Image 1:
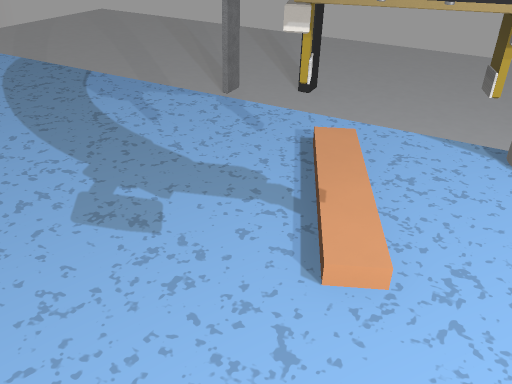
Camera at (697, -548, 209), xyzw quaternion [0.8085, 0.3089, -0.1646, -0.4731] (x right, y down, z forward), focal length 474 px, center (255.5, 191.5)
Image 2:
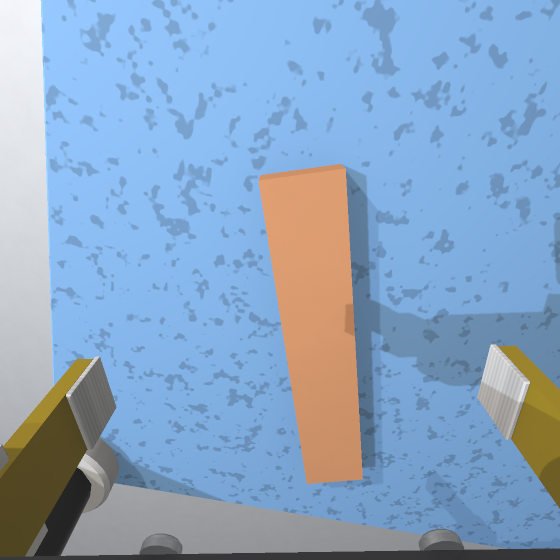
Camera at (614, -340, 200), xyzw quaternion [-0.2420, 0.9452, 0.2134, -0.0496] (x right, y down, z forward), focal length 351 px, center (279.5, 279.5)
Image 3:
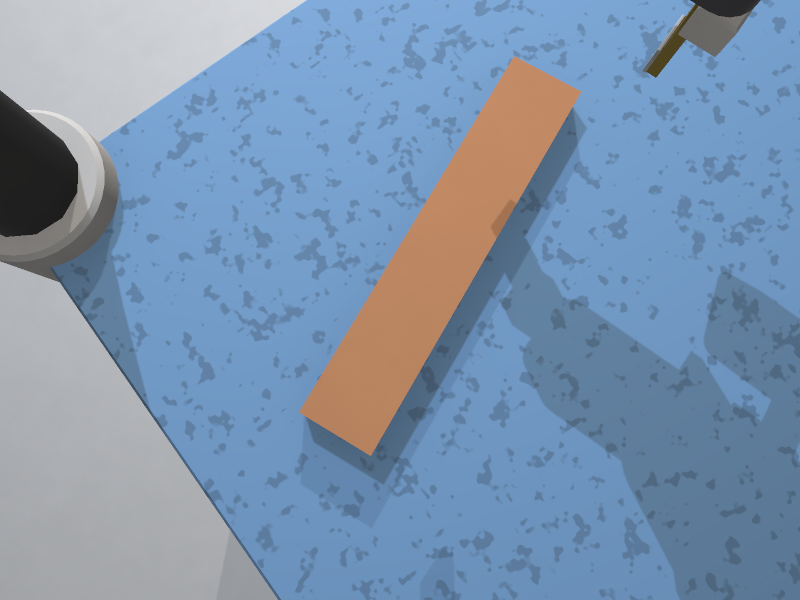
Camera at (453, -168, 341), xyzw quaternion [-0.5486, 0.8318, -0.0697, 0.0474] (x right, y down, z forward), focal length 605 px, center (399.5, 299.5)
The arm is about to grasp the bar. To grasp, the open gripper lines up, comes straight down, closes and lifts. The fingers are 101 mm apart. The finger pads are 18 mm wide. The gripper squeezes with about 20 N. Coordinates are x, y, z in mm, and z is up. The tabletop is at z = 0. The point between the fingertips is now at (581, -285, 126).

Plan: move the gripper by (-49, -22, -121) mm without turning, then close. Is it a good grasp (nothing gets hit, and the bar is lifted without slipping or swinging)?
No.
